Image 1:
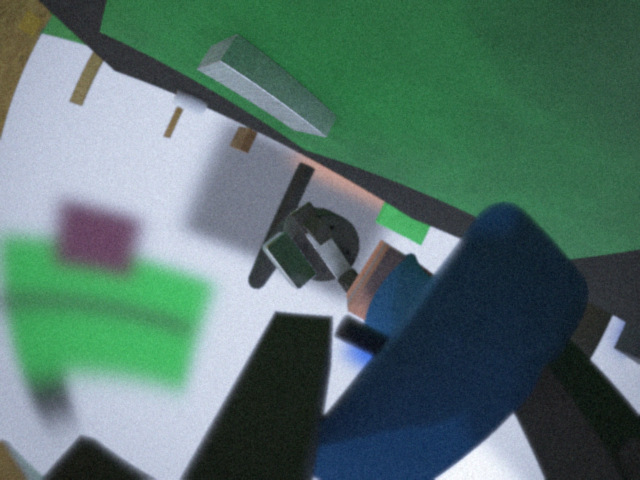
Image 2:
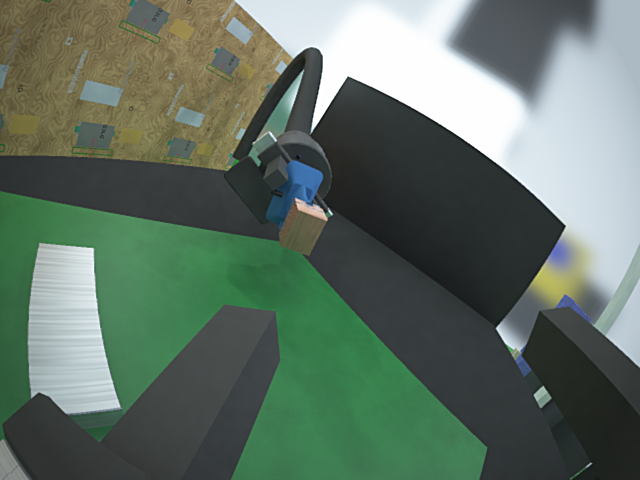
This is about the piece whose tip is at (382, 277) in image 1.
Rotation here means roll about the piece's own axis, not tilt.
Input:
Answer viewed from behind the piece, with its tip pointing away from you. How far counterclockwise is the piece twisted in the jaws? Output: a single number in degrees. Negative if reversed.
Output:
-29
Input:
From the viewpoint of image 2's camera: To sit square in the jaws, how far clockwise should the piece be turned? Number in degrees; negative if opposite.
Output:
29
